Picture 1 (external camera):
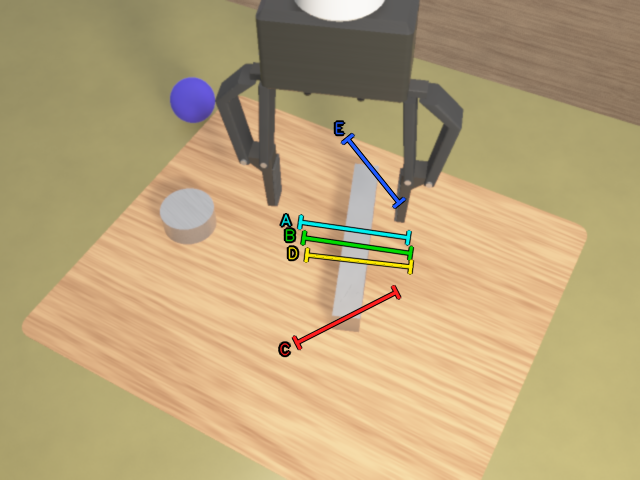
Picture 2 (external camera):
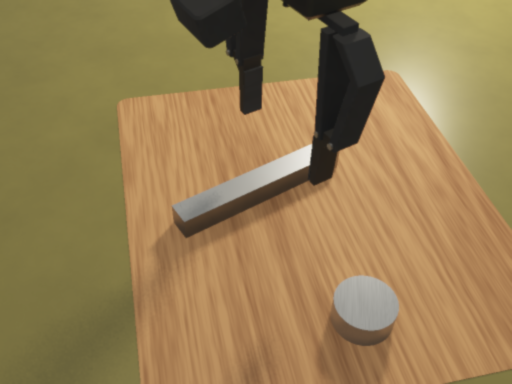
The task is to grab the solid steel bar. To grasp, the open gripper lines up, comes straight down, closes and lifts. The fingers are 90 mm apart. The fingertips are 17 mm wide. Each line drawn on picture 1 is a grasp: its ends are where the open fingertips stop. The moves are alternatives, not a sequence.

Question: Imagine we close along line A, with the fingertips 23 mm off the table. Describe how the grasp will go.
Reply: The fingers miss it, and close on air.

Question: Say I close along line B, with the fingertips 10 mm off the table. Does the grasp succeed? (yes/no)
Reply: yes
